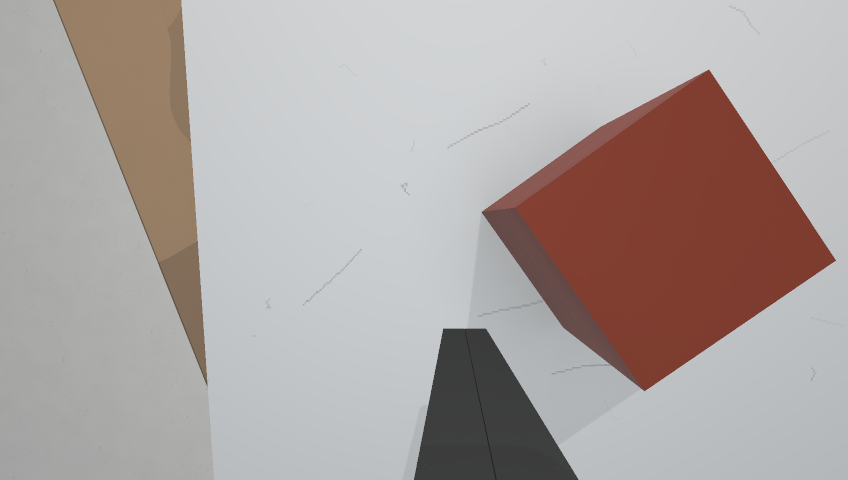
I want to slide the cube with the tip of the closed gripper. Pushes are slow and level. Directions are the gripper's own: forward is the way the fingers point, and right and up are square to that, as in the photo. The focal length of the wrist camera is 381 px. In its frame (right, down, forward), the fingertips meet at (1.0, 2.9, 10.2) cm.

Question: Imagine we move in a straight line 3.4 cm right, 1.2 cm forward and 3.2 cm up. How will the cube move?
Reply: It slides, and turns clockwise by about 20° (seen from above).

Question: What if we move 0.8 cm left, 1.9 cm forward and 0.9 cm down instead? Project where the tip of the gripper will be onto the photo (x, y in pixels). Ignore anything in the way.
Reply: (431, 332)

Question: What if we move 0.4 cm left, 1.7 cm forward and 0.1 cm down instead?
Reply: (446, 315)

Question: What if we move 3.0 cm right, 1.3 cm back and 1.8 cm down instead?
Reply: (584, 439)

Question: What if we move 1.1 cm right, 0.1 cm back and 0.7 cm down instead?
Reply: (503, 371)

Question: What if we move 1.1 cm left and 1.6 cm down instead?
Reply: (423, 393)
